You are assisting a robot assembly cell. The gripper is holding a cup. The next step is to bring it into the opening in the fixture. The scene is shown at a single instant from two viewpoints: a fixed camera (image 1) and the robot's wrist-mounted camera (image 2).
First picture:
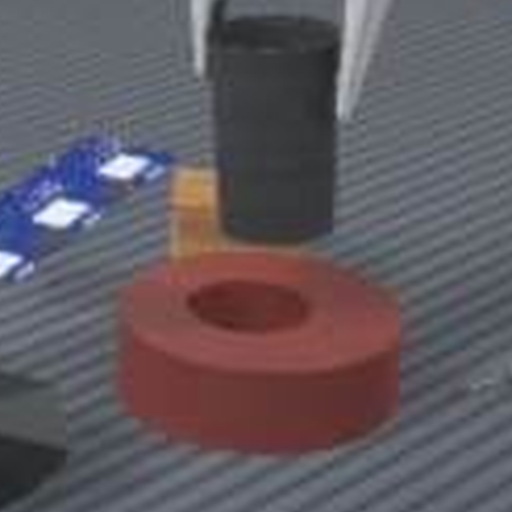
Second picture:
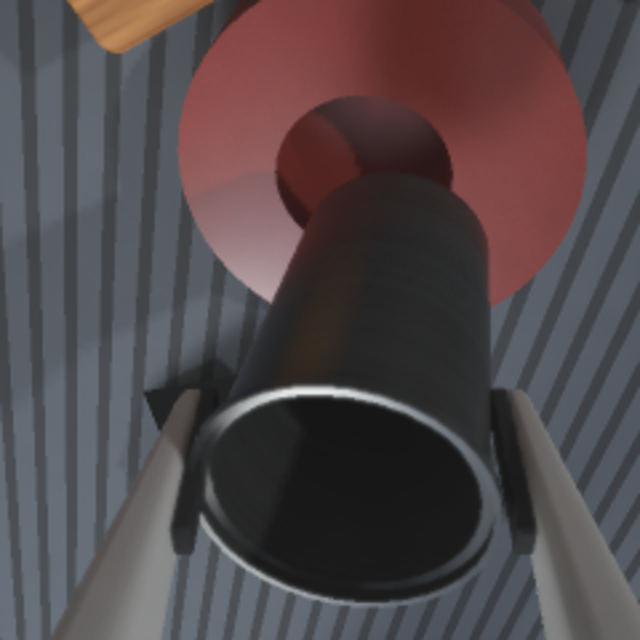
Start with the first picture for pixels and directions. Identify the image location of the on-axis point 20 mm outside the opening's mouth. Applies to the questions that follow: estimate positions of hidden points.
[253, 243]

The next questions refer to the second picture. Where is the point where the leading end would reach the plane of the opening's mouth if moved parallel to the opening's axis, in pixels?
[399, 182]

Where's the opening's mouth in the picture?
[363, 178]

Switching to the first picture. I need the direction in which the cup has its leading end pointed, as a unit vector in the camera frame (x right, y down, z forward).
[0.03, 0.97, 0.25]

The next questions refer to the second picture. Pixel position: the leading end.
[395, 255]

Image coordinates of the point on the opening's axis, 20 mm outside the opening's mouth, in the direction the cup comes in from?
[357, 229]

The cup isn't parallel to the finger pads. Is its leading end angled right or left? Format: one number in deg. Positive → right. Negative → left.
9

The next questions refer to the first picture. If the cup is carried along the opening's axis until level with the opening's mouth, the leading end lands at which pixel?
[271, 313]

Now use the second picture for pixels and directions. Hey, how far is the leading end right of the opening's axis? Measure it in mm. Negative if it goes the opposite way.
7.3

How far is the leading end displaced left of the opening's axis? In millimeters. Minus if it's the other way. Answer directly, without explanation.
-7.3

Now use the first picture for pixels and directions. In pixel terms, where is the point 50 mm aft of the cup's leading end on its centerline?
[273, 57]

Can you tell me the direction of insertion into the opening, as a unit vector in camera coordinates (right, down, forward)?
[-0.05, 0.95, 0.30]

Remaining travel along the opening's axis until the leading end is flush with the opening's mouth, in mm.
27.6 mm

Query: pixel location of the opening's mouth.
[249, 306]

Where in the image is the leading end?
[277, 225]

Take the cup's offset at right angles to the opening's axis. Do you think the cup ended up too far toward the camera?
Yes

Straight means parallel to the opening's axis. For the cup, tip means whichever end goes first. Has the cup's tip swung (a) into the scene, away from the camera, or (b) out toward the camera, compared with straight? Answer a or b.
b

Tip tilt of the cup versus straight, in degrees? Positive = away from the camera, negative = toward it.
-3°
